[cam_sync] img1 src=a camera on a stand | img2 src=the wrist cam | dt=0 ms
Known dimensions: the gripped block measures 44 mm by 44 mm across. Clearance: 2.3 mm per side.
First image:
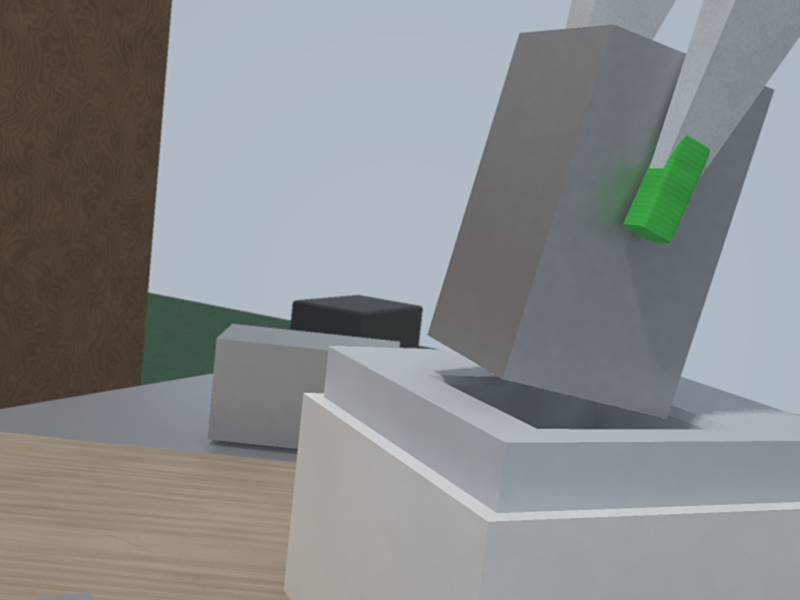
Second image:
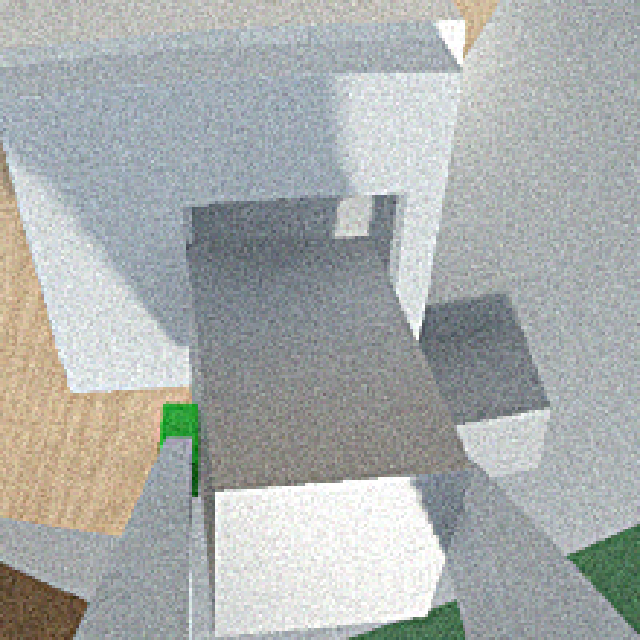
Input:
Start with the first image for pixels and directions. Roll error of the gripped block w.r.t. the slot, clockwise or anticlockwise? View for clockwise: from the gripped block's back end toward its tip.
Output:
clockwise
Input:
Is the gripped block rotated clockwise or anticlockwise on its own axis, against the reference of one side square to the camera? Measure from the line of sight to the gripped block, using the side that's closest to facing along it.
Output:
anticlockwise
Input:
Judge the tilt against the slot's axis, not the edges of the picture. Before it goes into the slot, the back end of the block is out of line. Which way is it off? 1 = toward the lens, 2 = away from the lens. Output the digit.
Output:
2
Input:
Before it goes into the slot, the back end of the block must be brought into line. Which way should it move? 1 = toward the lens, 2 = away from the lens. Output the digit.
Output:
1
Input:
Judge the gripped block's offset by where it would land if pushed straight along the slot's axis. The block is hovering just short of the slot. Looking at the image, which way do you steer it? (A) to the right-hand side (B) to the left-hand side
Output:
A
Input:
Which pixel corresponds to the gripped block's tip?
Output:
(541, 375)
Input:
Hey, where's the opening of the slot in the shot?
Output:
(574, 400)
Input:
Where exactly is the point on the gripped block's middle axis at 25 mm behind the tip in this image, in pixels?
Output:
(572, 276)
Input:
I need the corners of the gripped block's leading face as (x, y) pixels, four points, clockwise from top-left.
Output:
(427, 335), (572, 372), (666, 419), (502, 379)
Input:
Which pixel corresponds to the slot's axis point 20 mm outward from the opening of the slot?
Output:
(585, 318)
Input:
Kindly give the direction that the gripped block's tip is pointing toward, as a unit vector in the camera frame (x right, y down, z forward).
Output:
[-0.29, 0.95, 0.08]
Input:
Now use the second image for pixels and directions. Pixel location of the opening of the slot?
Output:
(294, 280)
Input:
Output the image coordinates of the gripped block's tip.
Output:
(275, 314)
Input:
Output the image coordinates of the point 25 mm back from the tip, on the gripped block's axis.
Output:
(291, 377)
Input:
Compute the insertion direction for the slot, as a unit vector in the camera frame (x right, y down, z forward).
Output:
[-0.04, -0.75, 0.66]
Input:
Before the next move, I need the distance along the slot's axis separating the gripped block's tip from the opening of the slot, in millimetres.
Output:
5.0
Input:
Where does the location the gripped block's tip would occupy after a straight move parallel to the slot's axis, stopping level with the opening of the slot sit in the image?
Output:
(274, 300)
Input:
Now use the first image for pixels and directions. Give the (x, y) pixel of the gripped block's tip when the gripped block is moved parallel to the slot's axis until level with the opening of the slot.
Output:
(539, 395)
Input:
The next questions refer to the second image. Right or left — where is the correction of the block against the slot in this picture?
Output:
Right
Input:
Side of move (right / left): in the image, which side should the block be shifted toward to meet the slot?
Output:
Right
